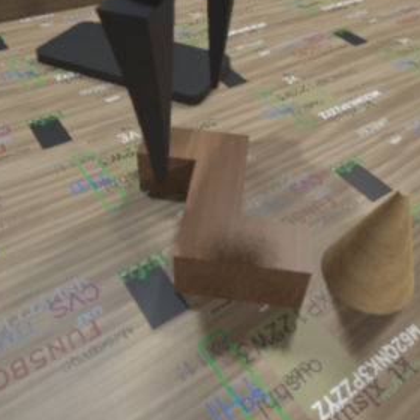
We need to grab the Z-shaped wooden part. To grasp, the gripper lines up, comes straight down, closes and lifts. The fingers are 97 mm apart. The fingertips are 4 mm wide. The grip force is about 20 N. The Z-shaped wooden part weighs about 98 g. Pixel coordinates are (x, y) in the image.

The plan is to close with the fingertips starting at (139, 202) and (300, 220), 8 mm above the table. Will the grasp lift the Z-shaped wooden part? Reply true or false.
true
